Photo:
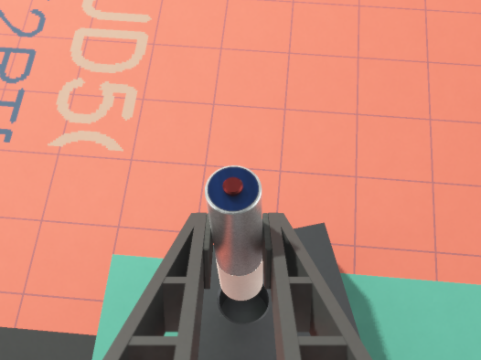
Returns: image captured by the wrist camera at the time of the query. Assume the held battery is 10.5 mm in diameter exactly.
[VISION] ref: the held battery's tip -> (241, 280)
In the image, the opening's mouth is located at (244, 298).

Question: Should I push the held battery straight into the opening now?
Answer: Yes. It's lined up and straight, so push it straight in.
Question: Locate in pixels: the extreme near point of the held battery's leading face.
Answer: (241, 300)
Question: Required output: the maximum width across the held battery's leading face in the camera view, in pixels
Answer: 41 px
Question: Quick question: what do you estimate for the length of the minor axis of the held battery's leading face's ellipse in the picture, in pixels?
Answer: 38 px
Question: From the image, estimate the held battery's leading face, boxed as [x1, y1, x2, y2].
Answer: [220, 262, 262, 300]
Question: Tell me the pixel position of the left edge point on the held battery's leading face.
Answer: (220, 281)
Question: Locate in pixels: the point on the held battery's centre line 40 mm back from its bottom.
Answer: (234, 199)
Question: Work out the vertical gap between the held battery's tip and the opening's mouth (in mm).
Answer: 13.7 mm
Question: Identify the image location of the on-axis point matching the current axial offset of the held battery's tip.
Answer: (243, 280)
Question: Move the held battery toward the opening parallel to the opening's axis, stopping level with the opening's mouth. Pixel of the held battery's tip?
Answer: (241, 299)
